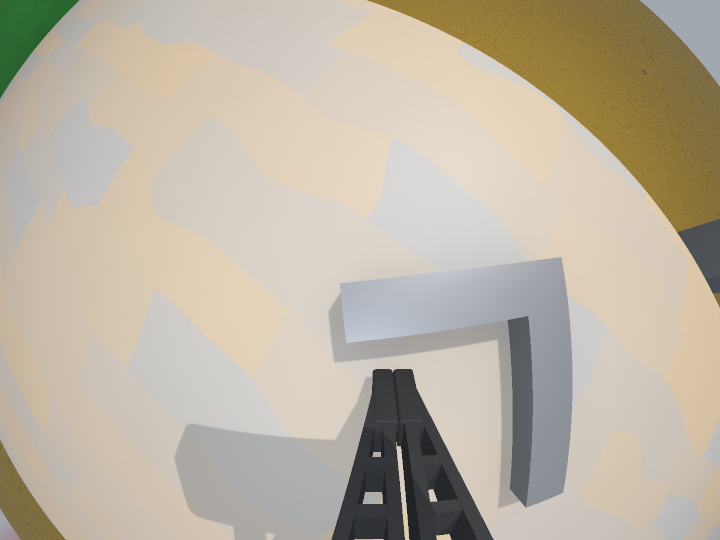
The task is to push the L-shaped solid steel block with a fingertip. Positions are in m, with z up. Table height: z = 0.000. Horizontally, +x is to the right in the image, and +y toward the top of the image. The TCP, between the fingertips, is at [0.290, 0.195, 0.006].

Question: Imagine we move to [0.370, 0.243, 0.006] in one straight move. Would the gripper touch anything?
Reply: Yes.

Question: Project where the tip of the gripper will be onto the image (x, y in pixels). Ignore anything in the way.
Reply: [567, 256]

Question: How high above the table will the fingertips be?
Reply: 0.006 m

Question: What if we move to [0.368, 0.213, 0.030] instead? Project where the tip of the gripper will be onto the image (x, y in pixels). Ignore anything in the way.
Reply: [605, 325]

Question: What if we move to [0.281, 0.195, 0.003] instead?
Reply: [366, 380]

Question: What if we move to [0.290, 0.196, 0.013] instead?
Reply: [393, 383]

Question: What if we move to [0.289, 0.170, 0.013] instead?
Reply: [389, 449]
